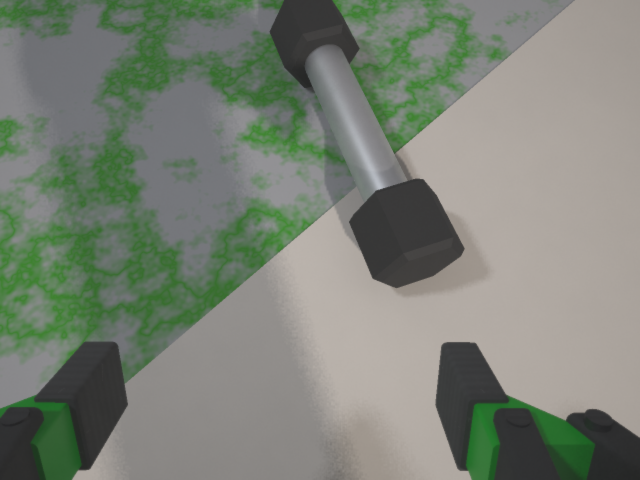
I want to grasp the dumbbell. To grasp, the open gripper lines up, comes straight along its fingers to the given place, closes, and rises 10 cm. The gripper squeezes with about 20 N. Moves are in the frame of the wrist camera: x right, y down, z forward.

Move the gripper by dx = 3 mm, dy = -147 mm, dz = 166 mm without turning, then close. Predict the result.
It swings in the fingers, since they grip too far from its center of mass.

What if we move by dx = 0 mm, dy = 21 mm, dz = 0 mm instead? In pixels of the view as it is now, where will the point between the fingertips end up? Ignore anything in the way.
[280, 458]

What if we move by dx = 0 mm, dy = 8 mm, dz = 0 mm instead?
[280, 405]

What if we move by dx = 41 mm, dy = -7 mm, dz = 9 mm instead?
[433, 337]
